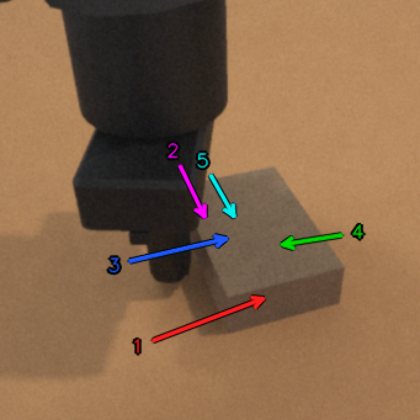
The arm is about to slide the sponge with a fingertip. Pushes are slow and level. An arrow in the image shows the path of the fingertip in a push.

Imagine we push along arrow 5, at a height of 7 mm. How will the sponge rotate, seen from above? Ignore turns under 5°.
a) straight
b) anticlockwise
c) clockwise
a
